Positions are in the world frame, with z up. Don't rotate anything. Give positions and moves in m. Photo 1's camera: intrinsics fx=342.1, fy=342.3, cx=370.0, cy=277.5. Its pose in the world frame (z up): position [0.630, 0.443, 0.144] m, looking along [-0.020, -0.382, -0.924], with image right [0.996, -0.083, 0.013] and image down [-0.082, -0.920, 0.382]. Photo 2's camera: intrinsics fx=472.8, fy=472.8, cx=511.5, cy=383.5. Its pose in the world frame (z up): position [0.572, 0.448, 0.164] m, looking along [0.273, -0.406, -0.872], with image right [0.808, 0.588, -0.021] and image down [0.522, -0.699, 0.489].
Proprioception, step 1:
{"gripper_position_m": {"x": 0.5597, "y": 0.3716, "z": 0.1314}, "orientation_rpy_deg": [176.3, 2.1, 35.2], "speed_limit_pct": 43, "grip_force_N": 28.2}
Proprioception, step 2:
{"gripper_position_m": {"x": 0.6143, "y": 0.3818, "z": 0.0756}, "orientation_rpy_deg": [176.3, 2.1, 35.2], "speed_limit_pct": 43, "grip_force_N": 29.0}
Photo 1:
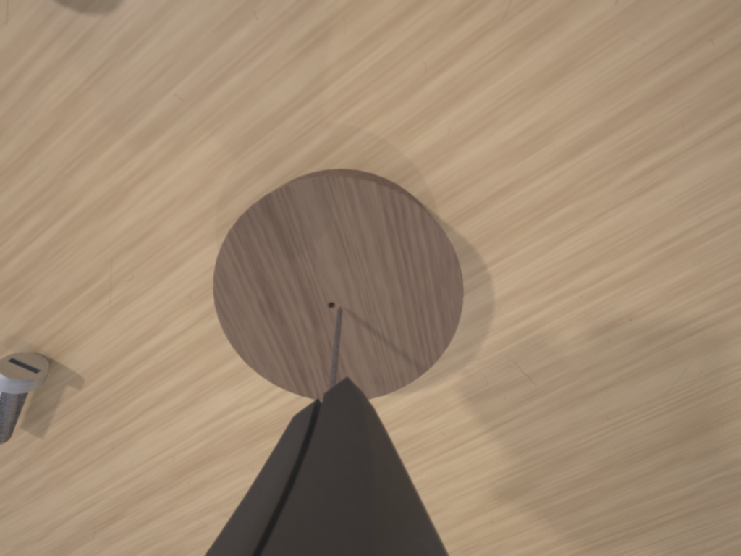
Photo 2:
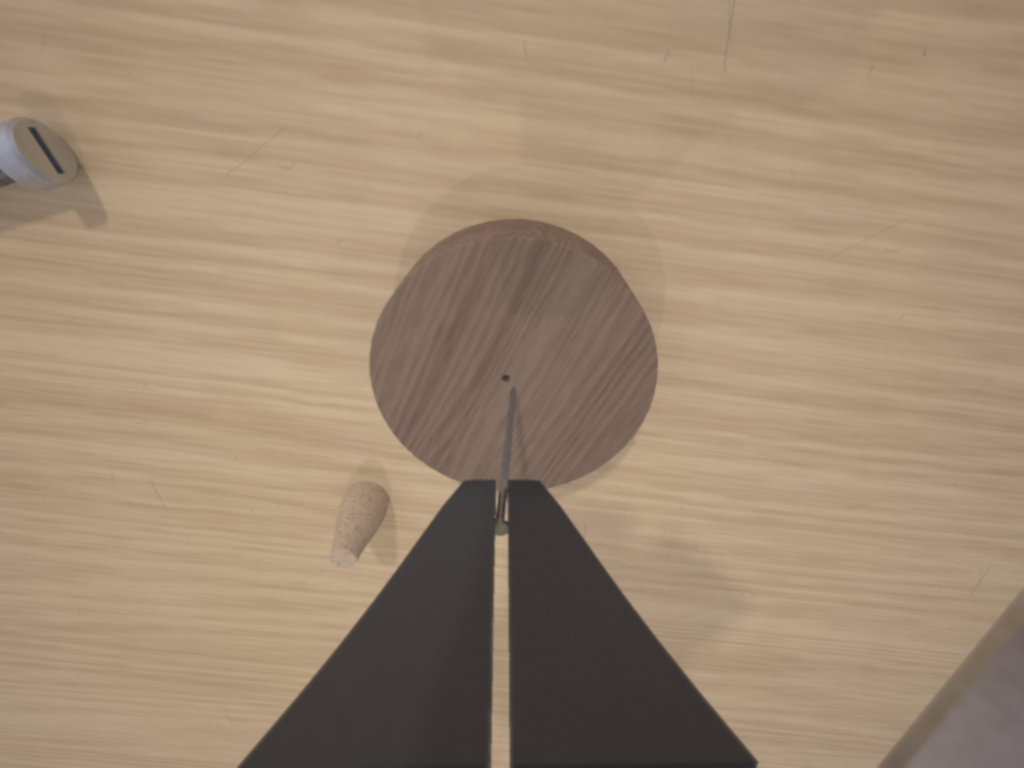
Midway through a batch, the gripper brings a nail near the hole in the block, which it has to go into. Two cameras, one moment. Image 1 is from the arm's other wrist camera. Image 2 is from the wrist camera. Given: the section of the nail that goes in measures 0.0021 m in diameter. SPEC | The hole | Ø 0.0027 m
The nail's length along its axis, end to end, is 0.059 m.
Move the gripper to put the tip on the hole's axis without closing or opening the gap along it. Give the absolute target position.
{"x": 0.6109, "y": 0.3821, "z": 0.0756}
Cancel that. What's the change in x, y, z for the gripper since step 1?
{"x": 0.0546, "y": 0.0102, "z": -0.0558}
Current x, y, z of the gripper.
{"x": 0.6143, "y": 0.3818, "z": 0.0756}
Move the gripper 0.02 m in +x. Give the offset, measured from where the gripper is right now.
{"x": 0.0200, "y": 0.0000, "z": 0.0000}
